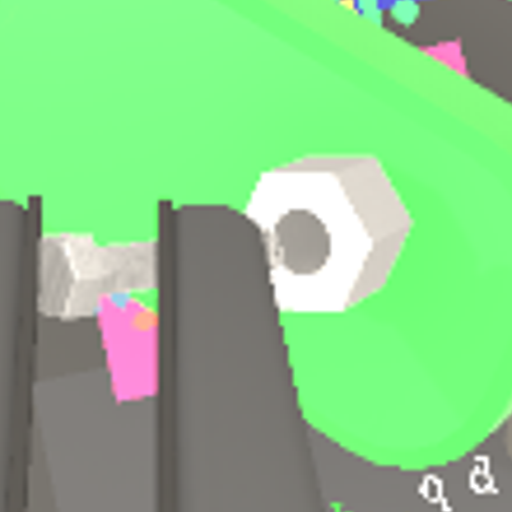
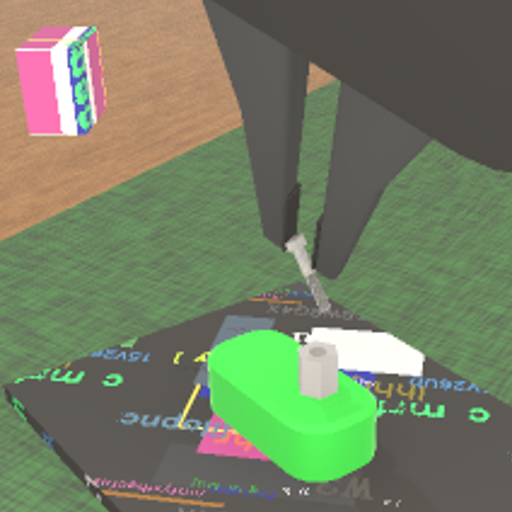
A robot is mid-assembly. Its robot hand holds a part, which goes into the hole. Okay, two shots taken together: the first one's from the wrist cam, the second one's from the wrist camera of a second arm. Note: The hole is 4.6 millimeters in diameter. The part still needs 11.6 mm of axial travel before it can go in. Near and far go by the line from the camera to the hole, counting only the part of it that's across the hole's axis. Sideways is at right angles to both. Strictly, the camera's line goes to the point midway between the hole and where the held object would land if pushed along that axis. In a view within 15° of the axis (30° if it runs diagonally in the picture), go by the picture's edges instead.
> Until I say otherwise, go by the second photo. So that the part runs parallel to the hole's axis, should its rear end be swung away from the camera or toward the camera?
Toward
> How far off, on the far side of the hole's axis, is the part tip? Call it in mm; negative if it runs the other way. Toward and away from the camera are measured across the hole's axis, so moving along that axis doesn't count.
0.5
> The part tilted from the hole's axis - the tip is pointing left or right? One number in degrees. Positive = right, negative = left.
24
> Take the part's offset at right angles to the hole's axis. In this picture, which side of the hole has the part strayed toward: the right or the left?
It has strayed toward the right.
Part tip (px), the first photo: (267, 250)
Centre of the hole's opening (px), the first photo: (301, 242)
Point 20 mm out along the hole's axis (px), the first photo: (202, 290)
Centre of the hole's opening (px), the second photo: (317, 351)
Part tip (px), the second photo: (325, 309)
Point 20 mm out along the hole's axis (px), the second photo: (318, 278)
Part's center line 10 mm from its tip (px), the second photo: (308, 272)
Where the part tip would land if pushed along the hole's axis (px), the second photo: (325, 350)
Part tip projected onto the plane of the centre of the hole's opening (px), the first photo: (320, 224)
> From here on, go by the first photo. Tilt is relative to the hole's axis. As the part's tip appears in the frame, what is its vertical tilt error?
Tip tilted down
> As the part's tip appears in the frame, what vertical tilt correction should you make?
Tip tilted up
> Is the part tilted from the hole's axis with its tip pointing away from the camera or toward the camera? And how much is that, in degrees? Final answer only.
Toward, 24°
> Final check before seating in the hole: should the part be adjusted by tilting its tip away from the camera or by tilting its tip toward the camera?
It should be adjusted by tilting its tip 24° away from the camera.
